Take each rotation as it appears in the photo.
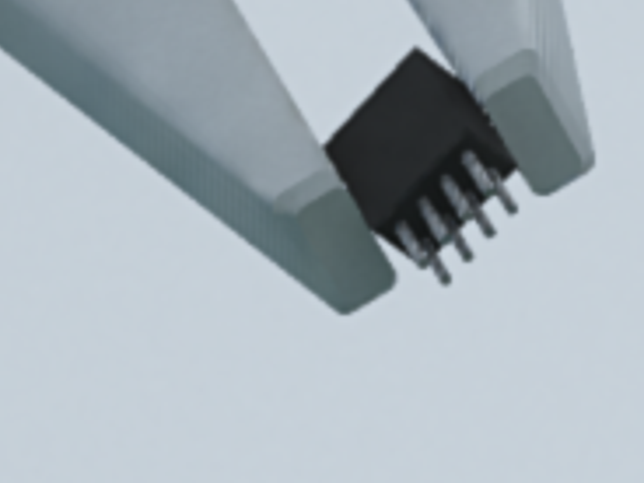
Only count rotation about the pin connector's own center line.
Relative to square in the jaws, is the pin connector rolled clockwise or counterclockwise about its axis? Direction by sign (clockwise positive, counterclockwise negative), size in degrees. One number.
-20
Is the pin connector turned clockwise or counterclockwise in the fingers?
Counterclockwise
